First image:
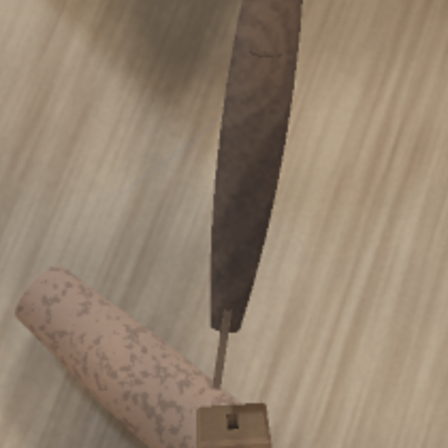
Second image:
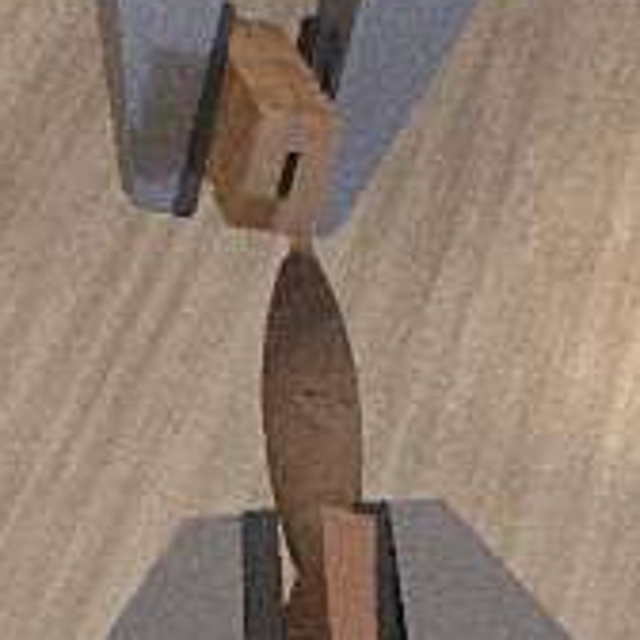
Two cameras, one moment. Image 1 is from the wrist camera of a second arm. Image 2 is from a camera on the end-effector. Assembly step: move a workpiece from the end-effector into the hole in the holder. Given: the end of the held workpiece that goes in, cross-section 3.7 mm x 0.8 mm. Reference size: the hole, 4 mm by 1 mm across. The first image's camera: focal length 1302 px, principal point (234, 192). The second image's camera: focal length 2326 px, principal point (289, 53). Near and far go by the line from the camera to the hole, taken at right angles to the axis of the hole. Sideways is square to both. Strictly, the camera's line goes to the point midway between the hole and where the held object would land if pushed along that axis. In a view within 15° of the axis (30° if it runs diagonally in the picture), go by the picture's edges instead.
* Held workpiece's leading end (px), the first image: (216, 383)
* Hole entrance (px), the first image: (232, 421)
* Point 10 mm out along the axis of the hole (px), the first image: (225, 317)
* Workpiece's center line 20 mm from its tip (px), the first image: (247, 177)
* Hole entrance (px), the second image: (287, 176)
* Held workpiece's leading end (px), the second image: (297, 238)
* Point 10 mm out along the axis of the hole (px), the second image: (319, 231)
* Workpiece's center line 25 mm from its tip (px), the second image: (309, 391)
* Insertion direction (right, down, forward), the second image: [-0.22, -0.34, 0.91]
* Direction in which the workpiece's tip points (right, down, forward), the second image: [-0.03, -0.31, 0.95]
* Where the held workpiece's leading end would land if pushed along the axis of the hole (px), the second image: (290, 225)
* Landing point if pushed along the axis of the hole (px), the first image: (218, 407)
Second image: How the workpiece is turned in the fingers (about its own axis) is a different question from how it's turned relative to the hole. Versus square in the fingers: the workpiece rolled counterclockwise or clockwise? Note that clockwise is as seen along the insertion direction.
Clockwise
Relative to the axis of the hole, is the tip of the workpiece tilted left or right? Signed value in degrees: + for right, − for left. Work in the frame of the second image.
9
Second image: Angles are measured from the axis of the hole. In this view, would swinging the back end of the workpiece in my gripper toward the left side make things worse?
Yes
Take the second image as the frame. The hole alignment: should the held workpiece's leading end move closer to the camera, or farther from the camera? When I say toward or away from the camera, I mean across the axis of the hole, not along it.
Closer
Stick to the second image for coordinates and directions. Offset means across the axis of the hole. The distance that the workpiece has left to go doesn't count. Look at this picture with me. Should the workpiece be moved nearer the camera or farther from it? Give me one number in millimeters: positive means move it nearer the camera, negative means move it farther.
+4 mm
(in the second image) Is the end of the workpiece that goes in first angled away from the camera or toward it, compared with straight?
away
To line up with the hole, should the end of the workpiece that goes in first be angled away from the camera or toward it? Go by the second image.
toward
